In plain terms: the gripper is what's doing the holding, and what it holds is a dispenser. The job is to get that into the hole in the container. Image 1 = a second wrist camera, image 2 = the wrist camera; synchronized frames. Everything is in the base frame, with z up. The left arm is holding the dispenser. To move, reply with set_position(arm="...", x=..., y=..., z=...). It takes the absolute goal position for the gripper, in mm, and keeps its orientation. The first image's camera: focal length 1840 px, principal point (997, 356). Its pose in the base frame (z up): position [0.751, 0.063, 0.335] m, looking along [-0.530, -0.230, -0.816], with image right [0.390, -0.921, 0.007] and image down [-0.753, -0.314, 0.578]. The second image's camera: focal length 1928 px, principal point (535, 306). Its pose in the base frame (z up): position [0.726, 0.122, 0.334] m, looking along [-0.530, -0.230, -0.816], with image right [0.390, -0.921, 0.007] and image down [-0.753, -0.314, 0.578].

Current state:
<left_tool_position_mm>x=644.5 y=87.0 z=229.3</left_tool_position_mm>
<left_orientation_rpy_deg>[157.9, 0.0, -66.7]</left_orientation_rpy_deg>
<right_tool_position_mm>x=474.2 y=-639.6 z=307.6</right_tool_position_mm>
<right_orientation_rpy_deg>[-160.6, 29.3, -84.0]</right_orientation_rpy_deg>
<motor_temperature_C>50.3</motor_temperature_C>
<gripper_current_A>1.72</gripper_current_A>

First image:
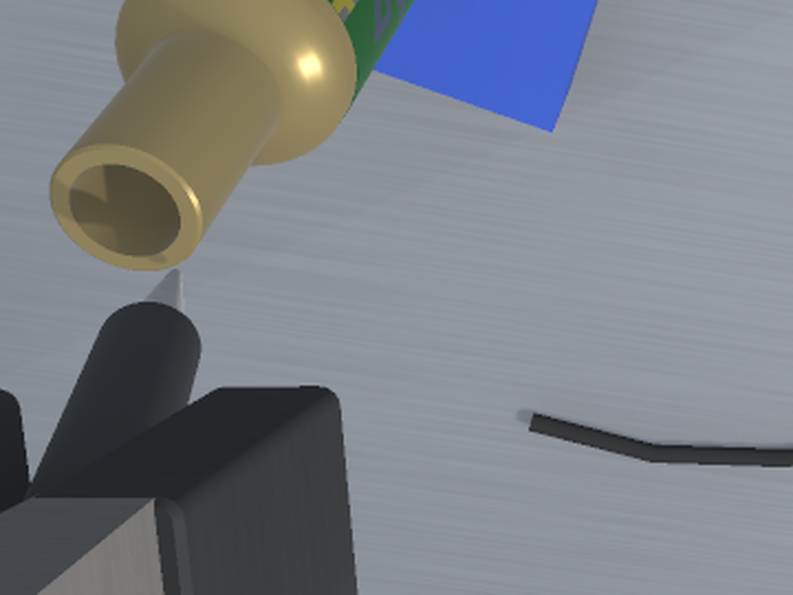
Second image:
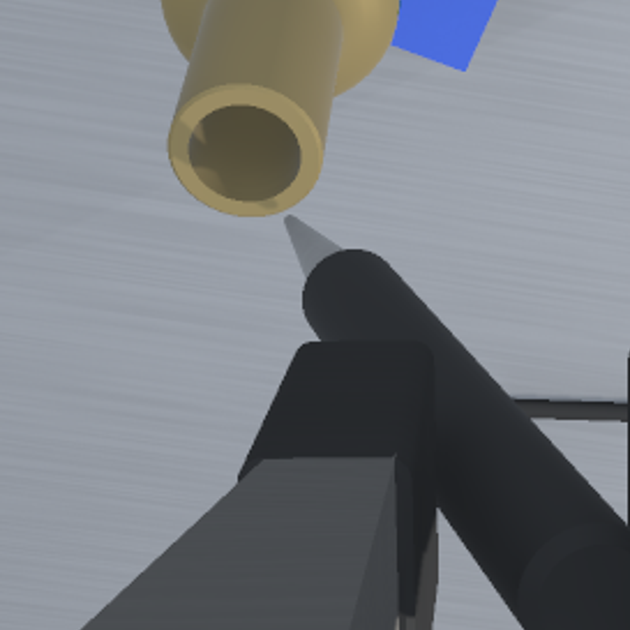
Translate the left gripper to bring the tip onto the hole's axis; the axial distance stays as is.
set_position(arm="left", x=649.2, y=93.7, z=229.3)

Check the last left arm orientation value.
[157.9, 0.0, -66.7]

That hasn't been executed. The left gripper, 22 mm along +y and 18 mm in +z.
set_position(arm="left", x=644.5, y=109.0, z=247.3)
